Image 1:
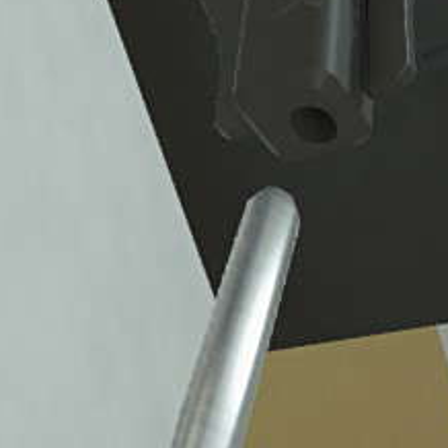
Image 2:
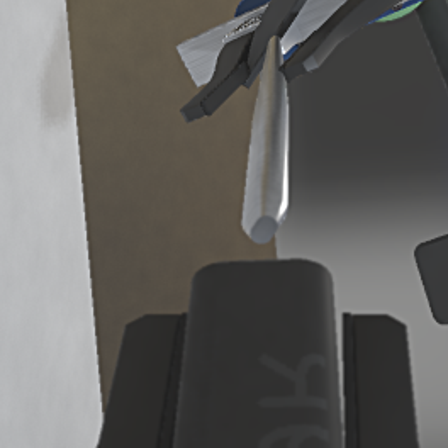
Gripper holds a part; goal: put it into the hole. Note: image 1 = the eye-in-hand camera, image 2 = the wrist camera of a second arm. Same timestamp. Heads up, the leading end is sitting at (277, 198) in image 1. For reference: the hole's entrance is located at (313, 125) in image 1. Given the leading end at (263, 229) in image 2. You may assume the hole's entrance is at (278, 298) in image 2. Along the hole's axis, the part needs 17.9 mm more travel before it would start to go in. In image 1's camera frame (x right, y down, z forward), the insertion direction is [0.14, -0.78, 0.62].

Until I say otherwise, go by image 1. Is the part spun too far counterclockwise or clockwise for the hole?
Counterclockwise
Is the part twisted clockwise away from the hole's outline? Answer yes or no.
No
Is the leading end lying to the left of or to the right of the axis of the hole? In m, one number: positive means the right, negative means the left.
-0.0048
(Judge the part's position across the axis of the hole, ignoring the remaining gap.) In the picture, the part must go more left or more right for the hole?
More right
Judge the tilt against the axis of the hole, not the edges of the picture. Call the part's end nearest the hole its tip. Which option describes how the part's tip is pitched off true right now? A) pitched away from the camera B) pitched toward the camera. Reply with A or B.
A
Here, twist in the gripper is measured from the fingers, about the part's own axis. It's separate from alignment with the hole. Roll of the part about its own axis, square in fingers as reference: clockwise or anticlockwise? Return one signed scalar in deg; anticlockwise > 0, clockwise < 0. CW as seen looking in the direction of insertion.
-28
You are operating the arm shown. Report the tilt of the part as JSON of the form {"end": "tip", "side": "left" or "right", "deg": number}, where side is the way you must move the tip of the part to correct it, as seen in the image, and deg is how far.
{"end": "tip", "side": "left", "deg": 7}
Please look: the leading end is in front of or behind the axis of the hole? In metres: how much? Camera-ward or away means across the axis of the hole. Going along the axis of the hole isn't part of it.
0.0033 m in front
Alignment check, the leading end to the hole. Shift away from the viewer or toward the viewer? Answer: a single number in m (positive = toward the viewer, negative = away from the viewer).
-0.0033
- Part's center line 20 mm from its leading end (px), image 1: (251, 288)
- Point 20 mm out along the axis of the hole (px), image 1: (306, 223)
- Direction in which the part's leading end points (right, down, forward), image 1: [0.26, -0.60, 0.76]
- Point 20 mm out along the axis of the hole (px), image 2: (278, 195)
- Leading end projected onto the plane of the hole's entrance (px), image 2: (261, 323)
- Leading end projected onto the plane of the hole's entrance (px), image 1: (286, 110)
